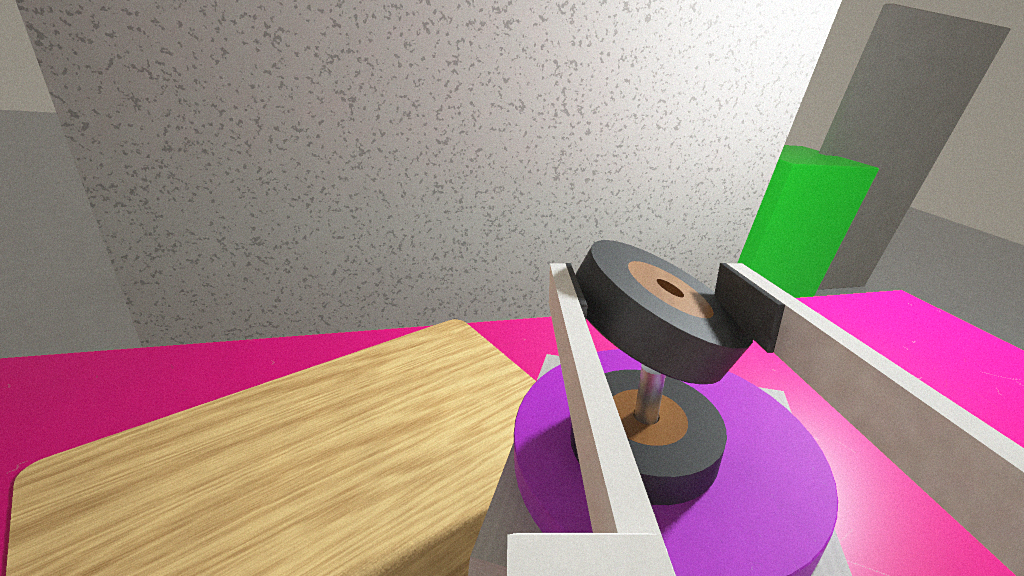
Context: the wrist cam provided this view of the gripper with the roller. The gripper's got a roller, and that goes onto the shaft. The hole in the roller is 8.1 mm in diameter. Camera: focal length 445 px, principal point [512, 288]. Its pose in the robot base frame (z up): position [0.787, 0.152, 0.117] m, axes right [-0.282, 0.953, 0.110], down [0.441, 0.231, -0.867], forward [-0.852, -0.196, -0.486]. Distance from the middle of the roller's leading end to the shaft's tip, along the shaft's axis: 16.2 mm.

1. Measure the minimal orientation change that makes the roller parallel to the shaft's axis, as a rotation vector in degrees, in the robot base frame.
[24, 5, 1]
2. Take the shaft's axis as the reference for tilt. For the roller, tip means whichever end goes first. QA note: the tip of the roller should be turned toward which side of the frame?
Right
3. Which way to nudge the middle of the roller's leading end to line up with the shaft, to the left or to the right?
right
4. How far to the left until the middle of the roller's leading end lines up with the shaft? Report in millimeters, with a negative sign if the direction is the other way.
-4.1
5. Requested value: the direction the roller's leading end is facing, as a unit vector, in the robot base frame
[0.09, -0.29, -0.95]
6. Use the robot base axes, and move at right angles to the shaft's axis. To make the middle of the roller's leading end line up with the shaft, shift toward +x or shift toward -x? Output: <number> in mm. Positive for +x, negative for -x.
-3.4
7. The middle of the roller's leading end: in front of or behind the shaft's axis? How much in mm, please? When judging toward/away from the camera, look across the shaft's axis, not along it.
3.7 mm in front
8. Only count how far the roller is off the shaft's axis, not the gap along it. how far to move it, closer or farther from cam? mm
farther, 3.7 mm
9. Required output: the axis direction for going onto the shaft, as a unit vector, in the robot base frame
[0.00, 0.13, -0.99]
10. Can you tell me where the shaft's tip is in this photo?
[654, 366]
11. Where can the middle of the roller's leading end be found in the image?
[645, 323]
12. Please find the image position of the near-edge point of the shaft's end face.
[653, 374]
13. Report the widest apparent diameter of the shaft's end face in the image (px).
26
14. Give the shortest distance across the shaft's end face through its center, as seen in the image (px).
14
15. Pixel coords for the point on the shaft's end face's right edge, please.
[666, 369]
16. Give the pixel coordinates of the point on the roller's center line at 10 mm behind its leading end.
[665, 294]
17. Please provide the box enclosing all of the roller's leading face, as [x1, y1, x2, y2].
[569, 274, 722, 386]
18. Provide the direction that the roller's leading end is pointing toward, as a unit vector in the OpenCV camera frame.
[-0.41, 0.80, 0.44]
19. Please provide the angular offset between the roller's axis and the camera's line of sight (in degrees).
68
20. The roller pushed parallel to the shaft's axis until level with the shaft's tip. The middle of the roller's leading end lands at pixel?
[638, 371]
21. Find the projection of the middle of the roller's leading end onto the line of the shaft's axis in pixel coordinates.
[661, 319]
